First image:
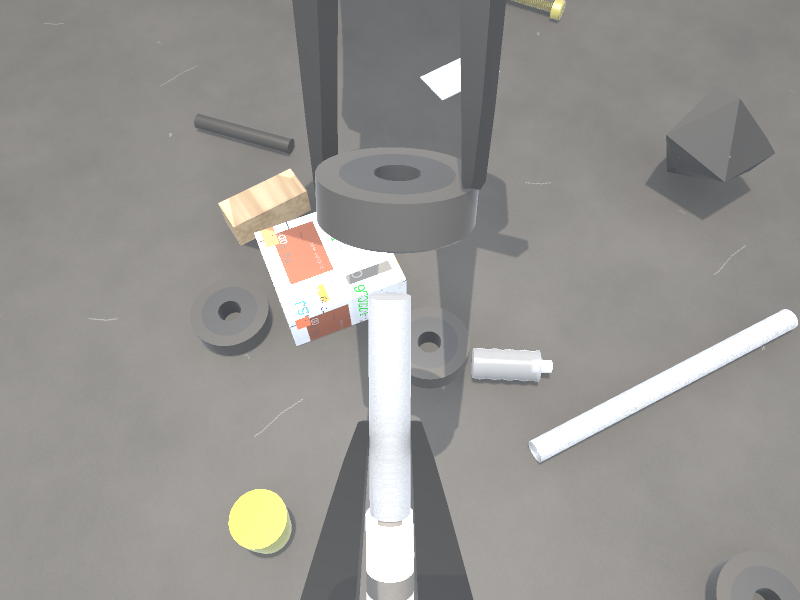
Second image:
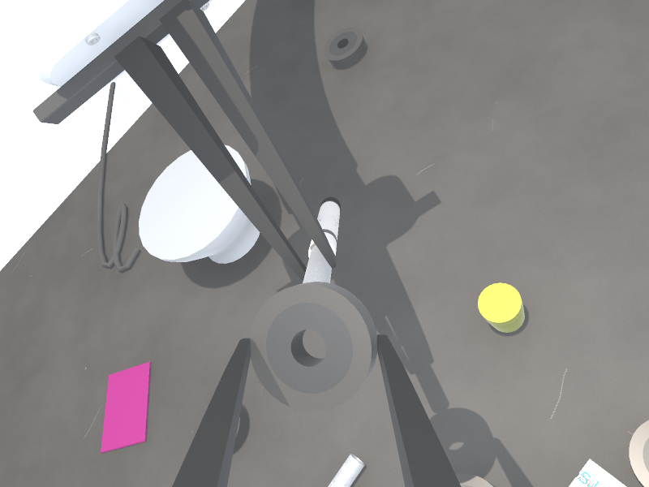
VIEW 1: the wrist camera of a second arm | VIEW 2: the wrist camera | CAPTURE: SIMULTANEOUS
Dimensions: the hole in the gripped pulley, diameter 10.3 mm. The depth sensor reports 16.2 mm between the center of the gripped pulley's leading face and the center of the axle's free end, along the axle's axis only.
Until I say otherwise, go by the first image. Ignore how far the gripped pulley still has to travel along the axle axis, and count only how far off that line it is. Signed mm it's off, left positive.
-1.4 mm
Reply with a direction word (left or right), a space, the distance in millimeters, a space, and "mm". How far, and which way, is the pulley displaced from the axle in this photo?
right 1.4 mm
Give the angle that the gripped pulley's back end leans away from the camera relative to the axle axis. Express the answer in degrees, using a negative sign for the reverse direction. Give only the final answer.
-19.5
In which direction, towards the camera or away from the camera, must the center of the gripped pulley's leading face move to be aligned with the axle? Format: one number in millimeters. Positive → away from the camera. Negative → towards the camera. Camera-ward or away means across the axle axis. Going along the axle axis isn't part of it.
-6.9
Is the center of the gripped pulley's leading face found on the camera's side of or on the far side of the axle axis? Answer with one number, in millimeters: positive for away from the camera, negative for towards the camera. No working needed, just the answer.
+6.9
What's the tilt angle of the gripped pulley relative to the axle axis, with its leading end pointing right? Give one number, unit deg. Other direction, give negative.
-1.5
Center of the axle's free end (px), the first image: x=389, y=296
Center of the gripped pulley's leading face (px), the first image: x=396, y=219
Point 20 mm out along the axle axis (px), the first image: x=389, y=203
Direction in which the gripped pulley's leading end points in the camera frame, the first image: [-0.03, 0.86, 0.51]
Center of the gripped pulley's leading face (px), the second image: x=319, y=340
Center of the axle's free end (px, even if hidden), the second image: x=313, y=300
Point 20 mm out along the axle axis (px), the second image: x=308, y=326
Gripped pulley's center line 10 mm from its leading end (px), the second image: x=309, y=347
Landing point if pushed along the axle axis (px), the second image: x=322, y=318
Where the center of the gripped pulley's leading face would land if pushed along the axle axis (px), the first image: x=396, y=290
